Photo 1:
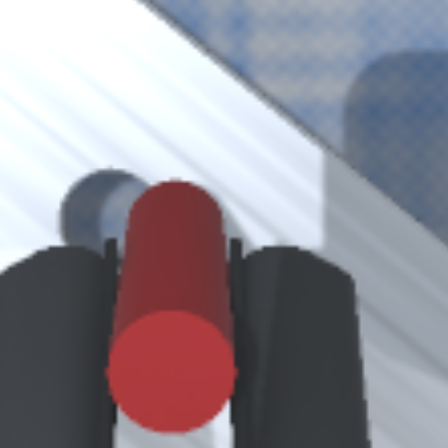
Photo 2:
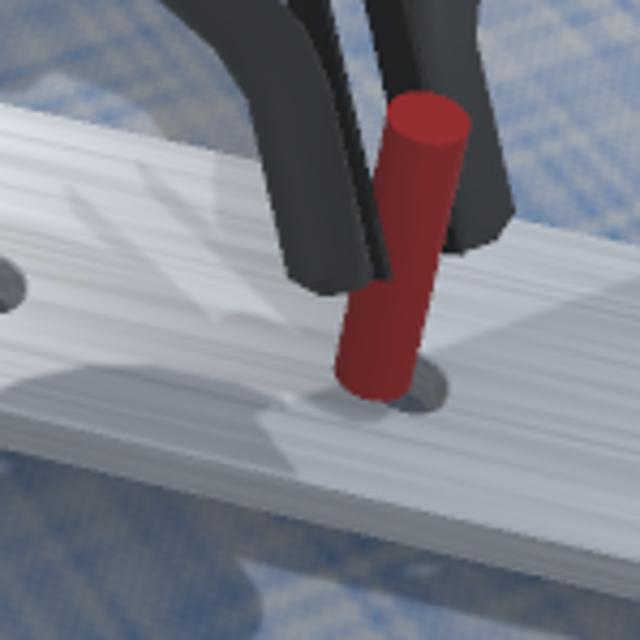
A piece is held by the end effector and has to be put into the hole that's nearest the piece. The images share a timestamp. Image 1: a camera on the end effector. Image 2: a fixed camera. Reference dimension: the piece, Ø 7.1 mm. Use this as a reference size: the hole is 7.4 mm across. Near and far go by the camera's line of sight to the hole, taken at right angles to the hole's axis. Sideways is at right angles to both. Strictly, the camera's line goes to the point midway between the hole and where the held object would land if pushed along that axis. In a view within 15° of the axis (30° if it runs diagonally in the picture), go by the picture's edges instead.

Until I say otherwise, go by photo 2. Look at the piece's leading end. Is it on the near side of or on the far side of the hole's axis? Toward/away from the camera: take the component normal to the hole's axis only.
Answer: Near side
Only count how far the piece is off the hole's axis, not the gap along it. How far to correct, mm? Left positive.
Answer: -3 mm
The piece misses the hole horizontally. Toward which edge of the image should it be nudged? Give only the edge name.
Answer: right
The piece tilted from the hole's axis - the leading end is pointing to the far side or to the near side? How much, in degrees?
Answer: 5 degrees to the near side
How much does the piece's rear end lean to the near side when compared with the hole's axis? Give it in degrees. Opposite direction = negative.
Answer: -5
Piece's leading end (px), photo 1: (175, 227)
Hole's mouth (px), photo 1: (111, 221)
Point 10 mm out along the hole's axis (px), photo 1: (105, 243)
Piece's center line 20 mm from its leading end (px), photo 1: (173, 314)
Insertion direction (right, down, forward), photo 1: [0.00, 0.00, 1.00]
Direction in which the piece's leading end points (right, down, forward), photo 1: [0.01, -0.11, 0.99]
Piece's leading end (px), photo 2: (372, 373)
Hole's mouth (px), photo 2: (408, 380)
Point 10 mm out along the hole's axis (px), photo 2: (432, 309)
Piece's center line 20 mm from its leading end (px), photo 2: (408, 208)
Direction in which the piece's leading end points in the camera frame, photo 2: [-0.03, 0.82, 0.57]
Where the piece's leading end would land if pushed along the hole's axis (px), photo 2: (365, 396)
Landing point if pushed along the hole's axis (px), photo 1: (175, 221)
